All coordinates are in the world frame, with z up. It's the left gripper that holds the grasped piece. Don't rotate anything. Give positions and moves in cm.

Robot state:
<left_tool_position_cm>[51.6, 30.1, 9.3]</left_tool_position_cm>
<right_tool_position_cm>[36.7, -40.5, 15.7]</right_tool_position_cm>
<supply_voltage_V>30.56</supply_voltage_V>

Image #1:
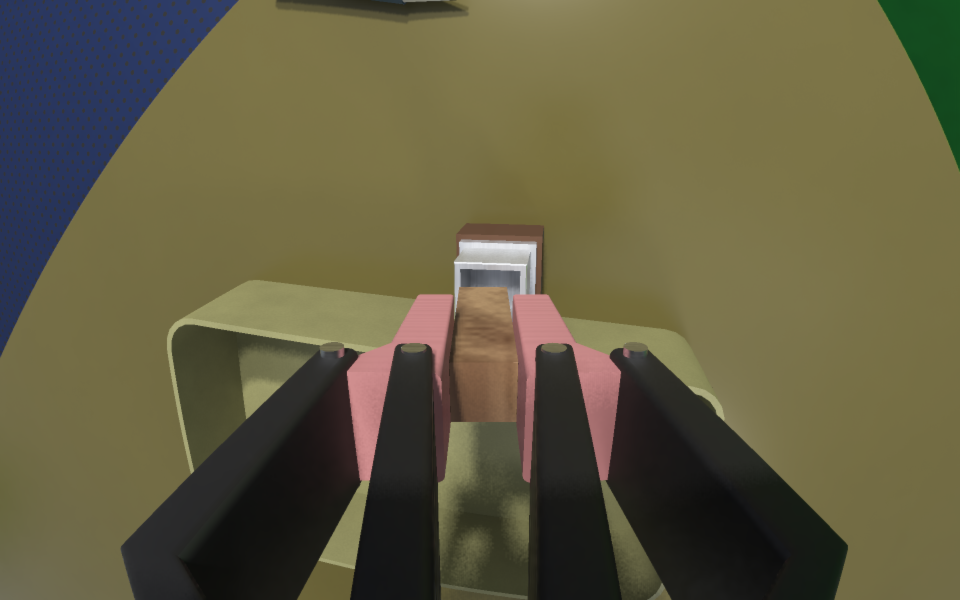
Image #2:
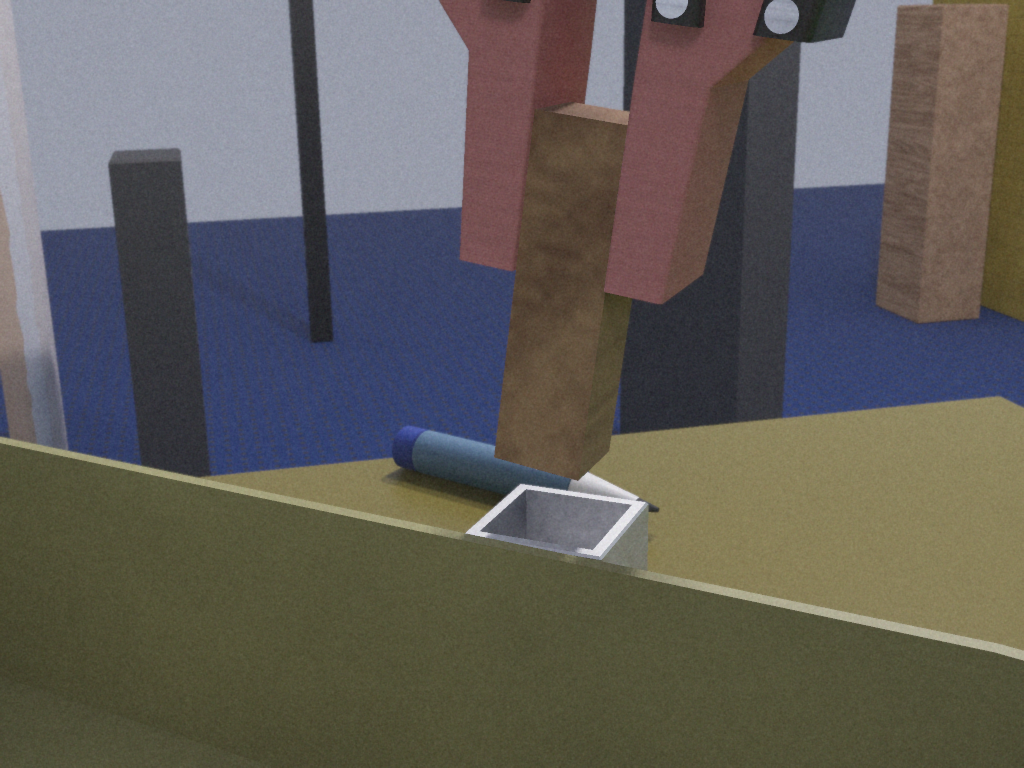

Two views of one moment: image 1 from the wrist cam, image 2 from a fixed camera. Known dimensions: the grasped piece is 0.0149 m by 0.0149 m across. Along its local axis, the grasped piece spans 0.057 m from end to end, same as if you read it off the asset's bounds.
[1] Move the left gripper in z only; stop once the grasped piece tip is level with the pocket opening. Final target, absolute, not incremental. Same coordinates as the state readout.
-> [51.6, 30.1, 8.2]
